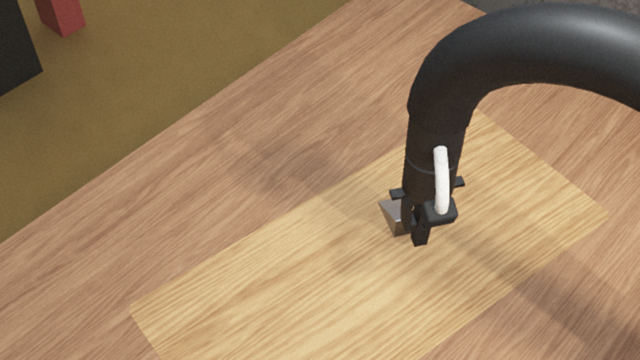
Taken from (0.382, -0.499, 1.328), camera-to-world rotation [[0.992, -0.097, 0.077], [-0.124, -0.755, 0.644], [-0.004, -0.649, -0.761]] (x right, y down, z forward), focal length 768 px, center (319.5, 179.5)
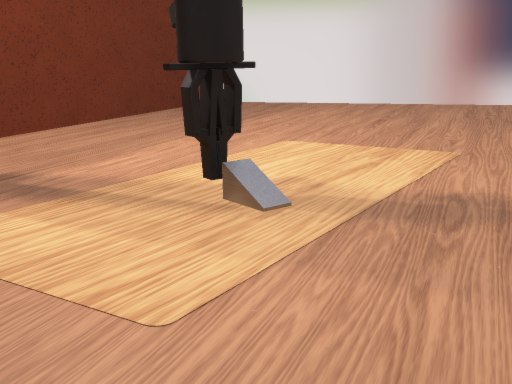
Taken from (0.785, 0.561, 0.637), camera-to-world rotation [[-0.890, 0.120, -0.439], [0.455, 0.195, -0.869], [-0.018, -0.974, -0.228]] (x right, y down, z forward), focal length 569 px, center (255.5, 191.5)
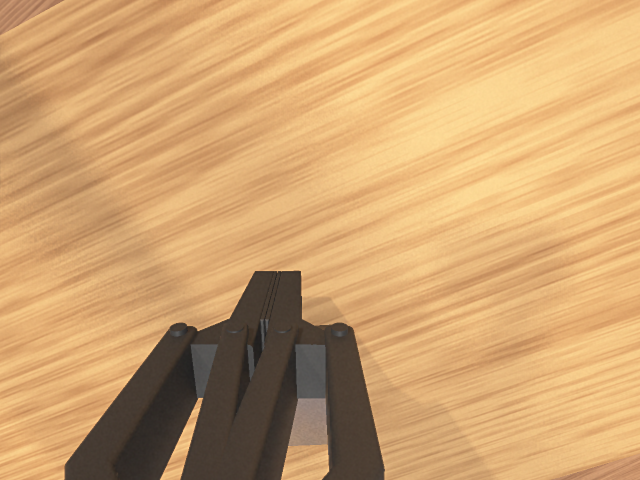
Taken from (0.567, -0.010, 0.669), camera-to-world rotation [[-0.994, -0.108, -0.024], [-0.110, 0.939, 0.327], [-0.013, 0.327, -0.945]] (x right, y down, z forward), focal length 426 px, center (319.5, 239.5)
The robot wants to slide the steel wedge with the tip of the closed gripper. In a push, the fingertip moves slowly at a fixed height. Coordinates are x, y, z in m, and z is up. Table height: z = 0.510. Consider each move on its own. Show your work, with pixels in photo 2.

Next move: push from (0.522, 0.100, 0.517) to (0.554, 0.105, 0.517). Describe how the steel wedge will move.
Center of mass: (250, 187)
Path: (283, 186) to (256, 192)
Looking along the push, its line passes 0.001 m left of the center of mass.
That leaves almost no lever to turn it.
Answer: It slides along with almost no turn.

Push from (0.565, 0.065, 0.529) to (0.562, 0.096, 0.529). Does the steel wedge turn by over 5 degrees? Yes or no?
Center of mass: (250, 187)
Path: (226, 172) to (243, 178)
The line of the push goes through the center of mass.
That leaves almost no lever to turn it.
Answer: No

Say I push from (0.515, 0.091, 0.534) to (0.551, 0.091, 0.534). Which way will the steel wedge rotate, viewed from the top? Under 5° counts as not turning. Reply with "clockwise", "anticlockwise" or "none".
Center of mass: (250, 187)
Path: (285, 167) to (252, 170)
Looking along the push, its line passes 0.015 m right of the center of mass.
Pushing on the right turns it counterclockwise.
Answer: anticlockwise

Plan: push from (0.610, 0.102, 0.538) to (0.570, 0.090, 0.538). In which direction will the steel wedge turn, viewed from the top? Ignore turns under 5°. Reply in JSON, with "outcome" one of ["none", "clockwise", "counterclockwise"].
Center of mass: (250, 187)
Path: (197, 175) to (232, 168)
Looking along the push, its line passes 0.019 m left of the center of mass.
Pushing on the left turns it clockwise.
Answer: {"outcome": "clockwise"}

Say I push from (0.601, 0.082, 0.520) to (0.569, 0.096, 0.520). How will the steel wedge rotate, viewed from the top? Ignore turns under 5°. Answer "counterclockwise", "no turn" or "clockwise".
Center of mass: (250, 187)
Path: (199, 190) to (237, 189)
Looking along the push, its line passes 0.006 m left of the center of mass.
Pushing on the left turns it clockwise.
Answer: clockwise
